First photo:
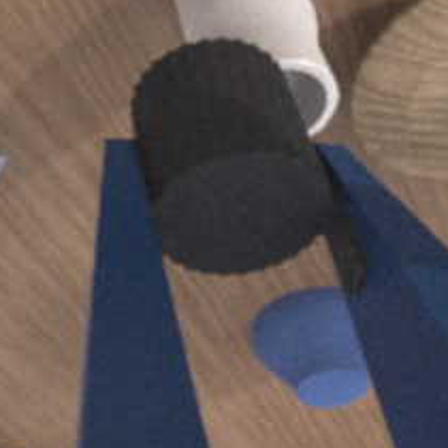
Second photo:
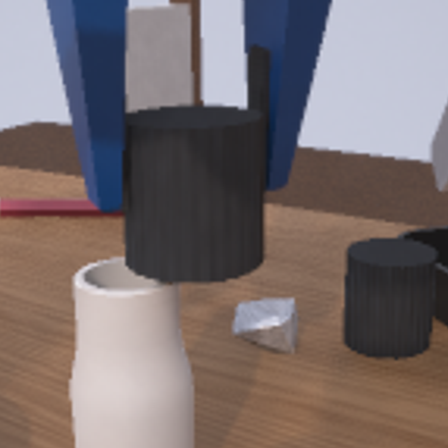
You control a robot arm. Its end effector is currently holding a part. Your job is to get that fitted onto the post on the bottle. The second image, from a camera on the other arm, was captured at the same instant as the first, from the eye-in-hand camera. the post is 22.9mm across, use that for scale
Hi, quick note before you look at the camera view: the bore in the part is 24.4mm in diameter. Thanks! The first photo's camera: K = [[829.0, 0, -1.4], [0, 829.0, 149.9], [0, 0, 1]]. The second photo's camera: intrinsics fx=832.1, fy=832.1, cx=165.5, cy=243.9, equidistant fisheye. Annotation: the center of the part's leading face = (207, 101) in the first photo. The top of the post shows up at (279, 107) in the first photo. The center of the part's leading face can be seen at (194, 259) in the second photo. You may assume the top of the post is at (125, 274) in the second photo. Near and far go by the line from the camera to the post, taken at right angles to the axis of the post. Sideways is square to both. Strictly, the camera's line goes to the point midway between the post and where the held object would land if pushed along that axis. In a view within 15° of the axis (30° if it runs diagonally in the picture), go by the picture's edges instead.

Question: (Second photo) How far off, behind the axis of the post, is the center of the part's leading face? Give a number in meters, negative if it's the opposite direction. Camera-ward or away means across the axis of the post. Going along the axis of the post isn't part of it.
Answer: 0.003

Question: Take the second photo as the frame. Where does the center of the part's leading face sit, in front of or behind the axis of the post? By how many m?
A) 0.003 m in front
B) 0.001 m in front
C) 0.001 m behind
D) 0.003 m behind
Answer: D

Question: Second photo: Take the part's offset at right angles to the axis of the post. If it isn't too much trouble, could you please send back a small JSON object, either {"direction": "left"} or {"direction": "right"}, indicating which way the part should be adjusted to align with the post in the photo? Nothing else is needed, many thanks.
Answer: {"direction": "left"}

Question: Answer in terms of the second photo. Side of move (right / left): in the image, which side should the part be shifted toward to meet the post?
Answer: Left
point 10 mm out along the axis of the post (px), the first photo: (291, 140)
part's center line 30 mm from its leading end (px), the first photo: (238, 211)
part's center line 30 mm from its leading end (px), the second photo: (191, 122)
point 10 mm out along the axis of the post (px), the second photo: (123, 229)
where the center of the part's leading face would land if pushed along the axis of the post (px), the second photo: (194, 267)
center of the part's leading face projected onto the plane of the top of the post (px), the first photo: (205, 96)

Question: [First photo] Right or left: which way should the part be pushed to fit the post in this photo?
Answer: It should be pushed to the right.

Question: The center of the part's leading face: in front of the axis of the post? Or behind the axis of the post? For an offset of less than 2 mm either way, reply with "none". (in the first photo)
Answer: in front

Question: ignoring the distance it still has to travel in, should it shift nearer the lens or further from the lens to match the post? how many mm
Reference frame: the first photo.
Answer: further from the lens, 9 mm
